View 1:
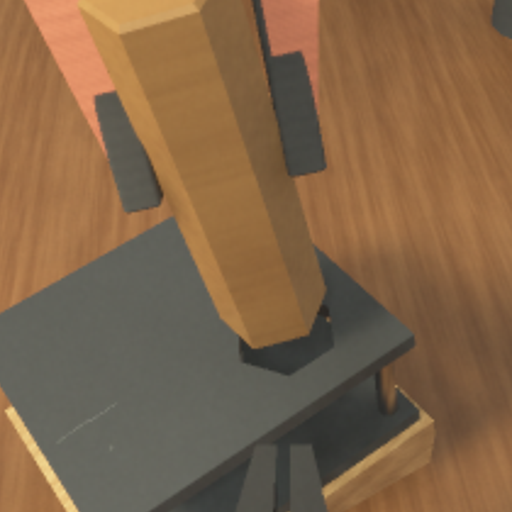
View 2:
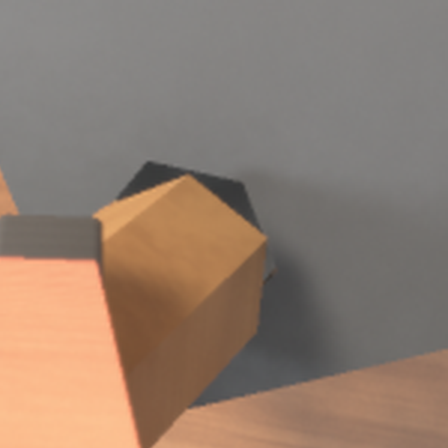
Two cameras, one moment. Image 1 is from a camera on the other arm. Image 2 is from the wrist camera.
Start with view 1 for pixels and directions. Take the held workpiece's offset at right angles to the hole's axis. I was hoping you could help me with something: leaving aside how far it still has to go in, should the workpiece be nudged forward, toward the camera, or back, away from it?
forward

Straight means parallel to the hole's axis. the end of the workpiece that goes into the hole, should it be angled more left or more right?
left

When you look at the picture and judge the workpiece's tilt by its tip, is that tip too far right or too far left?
The tip is too far right.

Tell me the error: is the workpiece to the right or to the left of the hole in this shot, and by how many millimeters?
To the left, 1 millimeter

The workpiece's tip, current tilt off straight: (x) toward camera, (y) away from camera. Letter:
y
